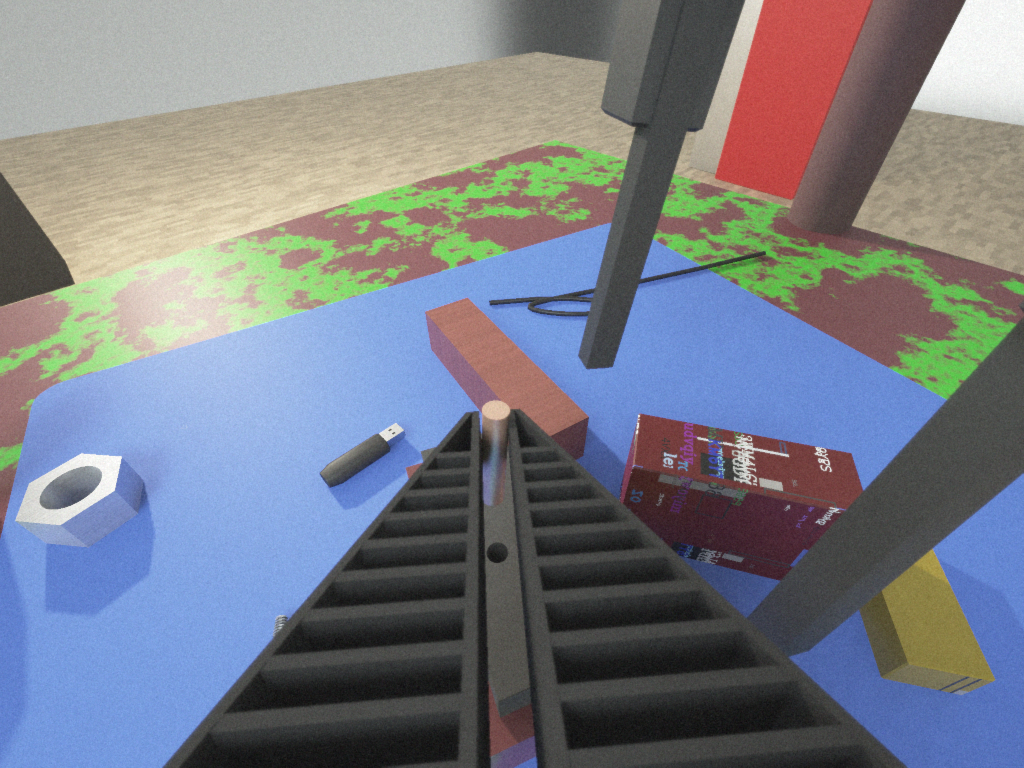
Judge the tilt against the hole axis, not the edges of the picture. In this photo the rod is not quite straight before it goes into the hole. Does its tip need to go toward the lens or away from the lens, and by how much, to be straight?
Away from the lens, 2.1°
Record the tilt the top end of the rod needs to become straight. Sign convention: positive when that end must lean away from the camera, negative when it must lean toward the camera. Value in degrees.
-2.1°
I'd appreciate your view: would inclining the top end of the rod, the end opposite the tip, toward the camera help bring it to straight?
Yes
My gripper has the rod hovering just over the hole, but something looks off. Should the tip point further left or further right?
Further right.
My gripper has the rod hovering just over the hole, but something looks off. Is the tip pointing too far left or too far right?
Too far left.
